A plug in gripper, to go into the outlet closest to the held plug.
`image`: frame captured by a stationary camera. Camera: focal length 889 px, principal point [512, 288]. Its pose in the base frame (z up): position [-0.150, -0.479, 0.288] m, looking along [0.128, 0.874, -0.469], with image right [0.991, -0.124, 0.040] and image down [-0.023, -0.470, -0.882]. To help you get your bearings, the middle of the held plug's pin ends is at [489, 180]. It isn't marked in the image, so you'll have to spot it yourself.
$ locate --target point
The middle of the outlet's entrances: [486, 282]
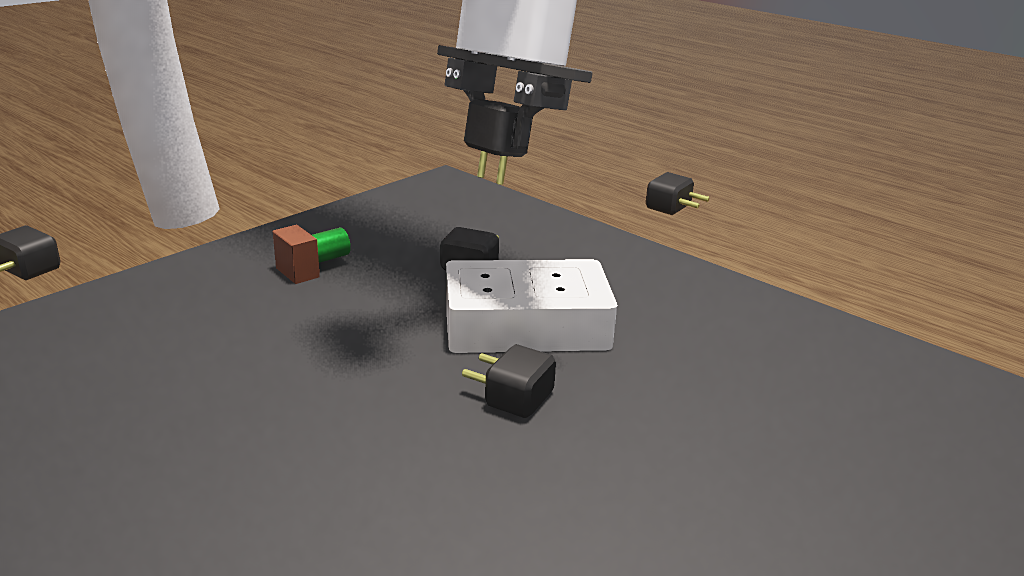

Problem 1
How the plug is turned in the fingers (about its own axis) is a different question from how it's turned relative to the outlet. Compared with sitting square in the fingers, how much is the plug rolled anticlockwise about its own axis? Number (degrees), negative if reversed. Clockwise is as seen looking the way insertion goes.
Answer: 0
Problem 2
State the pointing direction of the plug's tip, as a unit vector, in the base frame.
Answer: [-0.15, -0.21, -0.97]
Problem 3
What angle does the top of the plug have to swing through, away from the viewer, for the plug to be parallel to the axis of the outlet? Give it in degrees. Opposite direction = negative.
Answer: -13
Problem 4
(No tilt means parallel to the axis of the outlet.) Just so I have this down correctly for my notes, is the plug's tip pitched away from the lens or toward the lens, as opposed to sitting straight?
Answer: Toward
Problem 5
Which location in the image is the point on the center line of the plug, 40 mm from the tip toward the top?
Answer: [500, 112]
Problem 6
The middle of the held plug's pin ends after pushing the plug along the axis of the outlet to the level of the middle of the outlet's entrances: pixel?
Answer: [486, 282]
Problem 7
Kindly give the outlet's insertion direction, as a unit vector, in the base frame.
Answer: [0.00, 0.00, -1.00]
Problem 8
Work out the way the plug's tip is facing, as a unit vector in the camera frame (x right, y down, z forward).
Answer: [-0.16, 0.95, 0.25]
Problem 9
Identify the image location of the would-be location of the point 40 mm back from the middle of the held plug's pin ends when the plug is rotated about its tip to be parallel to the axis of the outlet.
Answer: [491, 114]
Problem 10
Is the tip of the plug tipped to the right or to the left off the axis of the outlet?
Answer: left
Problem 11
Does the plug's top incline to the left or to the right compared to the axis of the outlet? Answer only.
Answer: right
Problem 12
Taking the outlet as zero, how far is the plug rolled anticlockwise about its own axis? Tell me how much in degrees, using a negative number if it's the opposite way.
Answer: 31
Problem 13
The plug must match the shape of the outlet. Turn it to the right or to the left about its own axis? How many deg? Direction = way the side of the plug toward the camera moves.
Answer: left, 31°
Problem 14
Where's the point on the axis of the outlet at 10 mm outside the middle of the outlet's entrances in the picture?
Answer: [486, 268]
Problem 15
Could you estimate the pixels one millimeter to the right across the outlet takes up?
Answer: 1.6
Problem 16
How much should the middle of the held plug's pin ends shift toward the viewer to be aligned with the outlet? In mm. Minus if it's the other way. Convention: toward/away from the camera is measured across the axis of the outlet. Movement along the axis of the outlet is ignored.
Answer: 0.3
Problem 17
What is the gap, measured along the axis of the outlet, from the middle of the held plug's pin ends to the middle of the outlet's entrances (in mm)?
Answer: 67.8 mm
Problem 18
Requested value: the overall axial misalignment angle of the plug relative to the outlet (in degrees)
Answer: 15°
